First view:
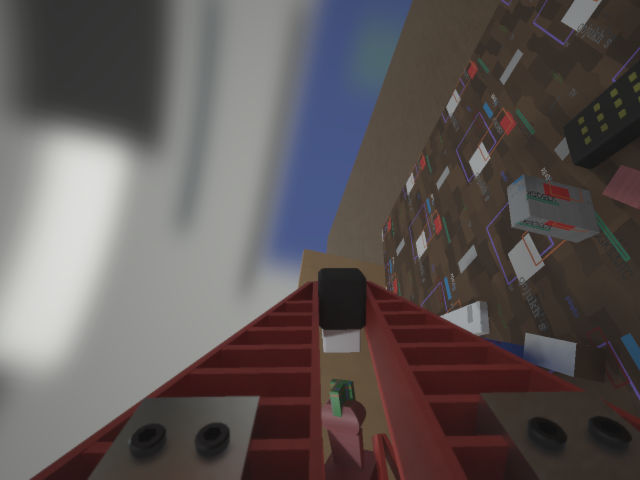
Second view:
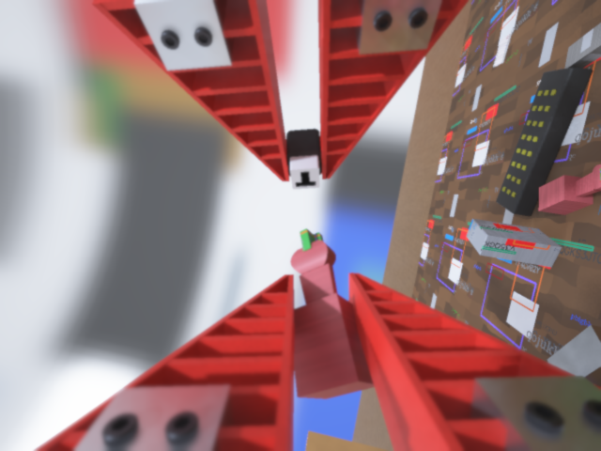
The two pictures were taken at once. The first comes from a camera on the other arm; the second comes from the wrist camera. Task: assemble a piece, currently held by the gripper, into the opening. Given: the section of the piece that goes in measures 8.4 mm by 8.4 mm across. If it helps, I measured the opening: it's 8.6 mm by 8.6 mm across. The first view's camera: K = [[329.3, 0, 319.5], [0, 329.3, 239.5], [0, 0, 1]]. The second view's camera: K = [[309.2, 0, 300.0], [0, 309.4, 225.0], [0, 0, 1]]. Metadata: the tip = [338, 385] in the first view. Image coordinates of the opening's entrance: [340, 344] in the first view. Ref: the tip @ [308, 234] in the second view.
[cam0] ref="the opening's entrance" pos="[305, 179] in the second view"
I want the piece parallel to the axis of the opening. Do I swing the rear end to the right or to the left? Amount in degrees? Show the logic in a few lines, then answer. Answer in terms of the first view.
Tip at [338, 385]
30 mm back along its center line: [348, 461]
If it were straight, that would be at [338, 461]
The difference has a component of 10.5 px to the right
At about 2.69 px/mm, that's 10.5 / 2.69 = 3.9 mm
Its rear end leans asin(3.9 / 30) = 7° that way, so its tip points to the left
So: 7 degrees left
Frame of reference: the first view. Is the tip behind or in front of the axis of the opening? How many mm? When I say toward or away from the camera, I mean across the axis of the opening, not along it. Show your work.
The first view: tip at [338, 385], opening at [340, 344]
The second view: tip at [308, 234], opening at [305, 179]
Let g be the gap along the axis, d the offset away from the first view's camera, and s the offset to the right in the first view
s ≈ -0.9 mm
In the first view it looks 14.2 mm out along the axis: 0.92 g - 0.4 d = 14.2
In the second view it looks 21.8 mm out along the axis: 0.72 g + 0.69 d - 0.07 s = 21.8
Solving: g = 20.0 mm, d = 10.6 mm
So: 10.6 mm behind
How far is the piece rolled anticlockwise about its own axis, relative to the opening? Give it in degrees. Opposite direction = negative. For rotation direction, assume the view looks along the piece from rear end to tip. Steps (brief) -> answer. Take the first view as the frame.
Across its tip, its midline runs from [328, 384] to [348, 386]
Matched to the opening, that would run from [327, 387] to [349, 384]
So it's rolled about 27° anticlockwise
So: +27
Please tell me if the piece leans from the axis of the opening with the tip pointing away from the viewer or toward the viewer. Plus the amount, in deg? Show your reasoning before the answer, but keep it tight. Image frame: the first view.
Tip at [338, 385]
30 mm back along its center line: [348, 461]
If it were straight, that would be at [338, 461]
The difference has a component of 0.5 px away from the viewer
At about 2.07 px/mm, that's 0.5 / 2.07 = 0.2 mm
Its rear end leans asin(0.2 / 30) = 0° that way
So: 0 degrees
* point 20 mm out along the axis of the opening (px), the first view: [341, 402]
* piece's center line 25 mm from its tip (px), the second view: [320, 291]
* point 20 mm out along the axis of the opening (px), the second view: [307, 218]
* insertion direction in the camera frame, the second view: [-0.02, -0.81, 0.58]
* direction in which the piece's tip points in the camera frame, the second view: [-0.15, -0.80, 0.58]
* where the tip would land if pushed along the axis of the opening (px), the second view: [306, 196]
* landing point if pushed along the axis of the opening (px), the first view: [338, 332]
